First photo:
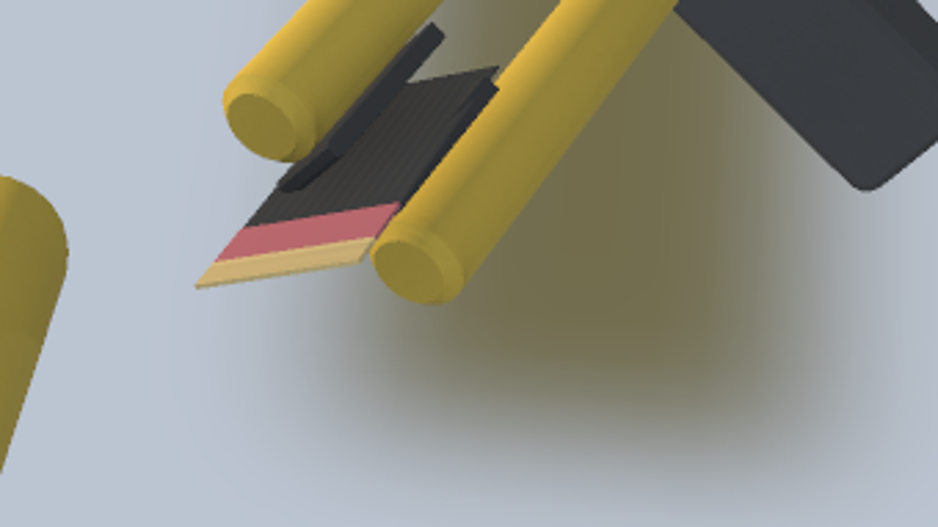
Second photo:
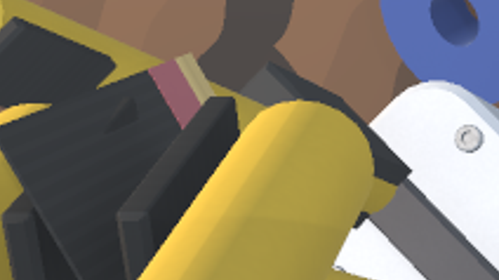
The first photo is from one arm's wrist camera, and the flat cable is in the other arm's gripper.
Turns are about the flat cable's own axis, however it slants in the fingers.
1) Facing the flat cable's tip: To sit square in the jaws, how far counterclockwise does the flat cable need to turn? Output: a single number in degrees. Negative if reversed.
27.1
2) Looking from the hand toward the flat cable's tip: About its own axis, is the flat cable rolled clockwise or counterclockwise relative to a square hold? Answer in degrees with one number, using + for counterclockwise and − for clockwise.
27.1
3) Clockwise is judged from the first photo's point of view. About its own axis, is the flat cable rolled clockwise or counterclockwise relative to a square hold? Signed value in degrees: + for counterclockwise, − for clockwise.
-27.1
